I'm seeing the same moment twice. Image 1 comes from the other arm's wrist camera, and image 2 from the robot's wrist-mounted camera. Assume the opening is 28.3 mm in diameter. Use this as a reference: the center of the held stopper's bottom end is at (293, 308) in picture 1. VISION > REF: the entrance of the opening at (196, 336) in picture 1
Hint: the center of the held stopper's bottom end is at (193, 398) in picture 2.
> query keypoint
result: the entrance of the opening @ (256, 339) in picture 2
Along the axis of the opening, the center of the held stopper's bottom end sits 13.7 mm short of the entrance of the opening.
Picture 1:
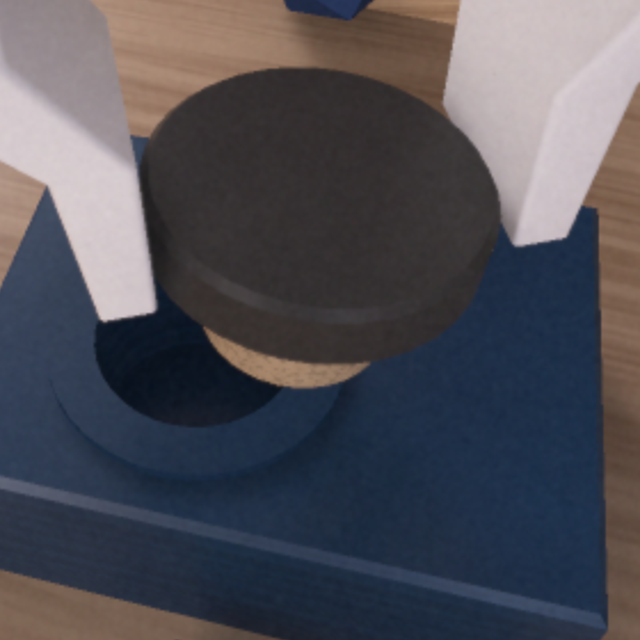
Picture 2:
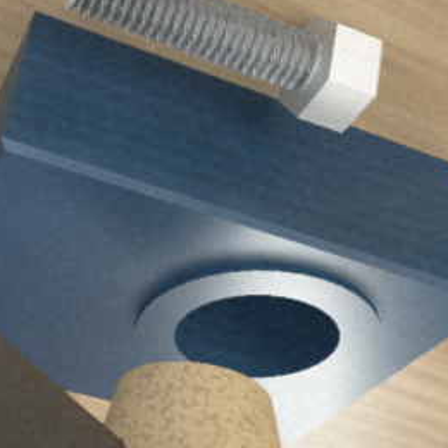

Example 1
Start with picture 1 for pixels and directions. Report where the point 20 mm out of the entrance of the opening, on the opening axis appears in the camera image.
(194, 244)
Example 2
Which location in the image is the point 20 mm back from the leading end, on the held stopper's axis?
(315, 195)
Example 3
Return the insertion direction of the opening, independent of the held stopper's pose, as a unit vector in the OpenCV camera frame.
[0.04, 0.67, 0.74]
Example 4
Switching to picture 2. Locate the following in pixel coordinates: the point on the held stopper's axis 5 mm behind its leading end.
(191, 433)
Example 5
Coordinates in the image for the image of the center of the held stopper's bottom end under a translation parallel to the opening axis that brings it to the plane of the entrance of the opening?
(193, 313)
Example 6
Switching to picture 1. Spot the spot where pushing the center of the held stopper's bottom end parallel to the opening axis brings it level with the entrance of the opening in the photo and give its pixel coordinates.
(287, 368)
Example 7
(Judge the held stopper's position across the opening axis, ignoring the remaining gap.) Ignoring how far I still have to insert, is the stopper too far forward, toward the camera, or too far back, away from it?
It's too far forward.
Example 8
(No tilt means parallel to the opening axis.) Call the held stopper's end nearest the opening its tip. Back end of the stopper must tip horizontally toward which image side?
Left
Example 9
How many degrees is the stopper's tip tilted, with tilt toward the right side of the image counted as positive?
-4°
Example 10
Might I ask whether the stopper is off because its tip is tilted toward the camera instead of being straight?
Yes
